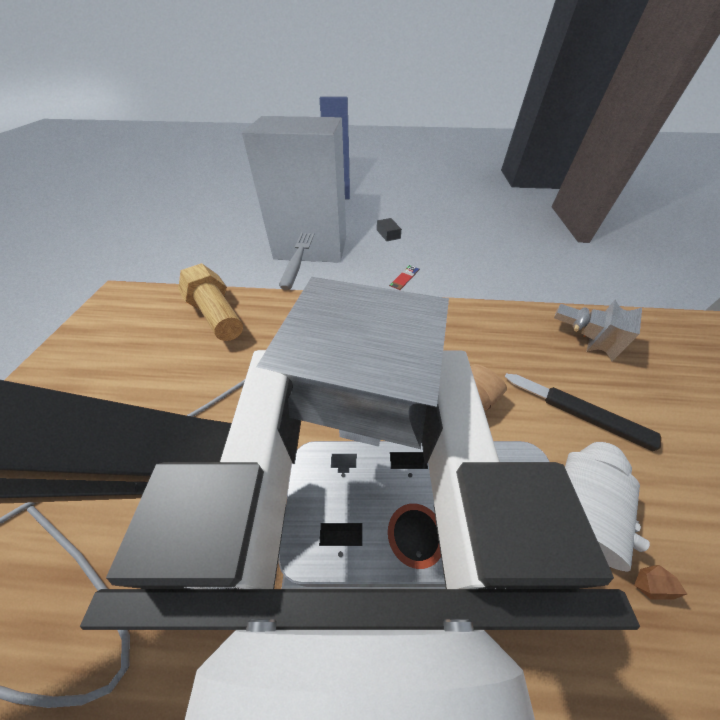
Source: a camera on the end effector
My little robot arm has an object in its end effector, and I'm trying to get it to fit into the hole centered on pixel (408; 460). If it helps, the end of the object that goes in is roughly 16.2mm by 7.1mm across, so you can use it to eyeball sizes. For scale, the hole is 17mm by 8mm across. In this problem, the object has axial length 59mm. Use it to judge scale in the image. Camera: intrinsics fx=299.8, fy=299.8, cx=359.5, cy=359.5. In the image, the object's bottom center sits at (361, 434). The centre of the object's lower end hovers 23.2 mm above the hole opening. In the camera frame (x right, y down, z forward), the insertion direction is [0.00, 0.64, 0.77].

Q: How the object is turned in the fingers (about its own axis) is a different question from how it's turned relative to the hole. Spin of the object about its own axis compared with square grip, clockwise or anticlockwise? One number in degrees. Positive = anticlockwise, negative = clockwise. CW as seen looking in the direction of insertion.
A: -15
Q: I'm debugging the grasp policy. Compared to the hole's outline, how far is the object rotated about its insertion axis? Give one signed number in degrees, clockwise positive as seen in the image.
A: 15°
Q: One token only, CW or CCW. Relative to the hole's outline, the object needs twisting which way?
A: CCW
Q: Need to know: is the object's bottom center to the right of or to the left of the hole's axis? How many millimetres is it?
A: 21.7 mm left
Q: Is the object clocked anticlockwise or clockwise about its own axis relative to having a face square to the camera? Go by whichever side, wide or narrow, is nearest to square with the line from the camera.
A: clockwise
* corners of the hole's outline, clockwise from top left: (389, 452), (425, 452), (428, 469), (390, 469)
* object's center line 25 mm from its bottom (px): (361, 401)
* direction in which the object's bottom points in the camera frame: [0.00, 0.64, 0.77]
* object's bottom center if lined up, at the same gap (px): (415, 438)
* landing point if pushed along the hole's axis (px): (361, 456)
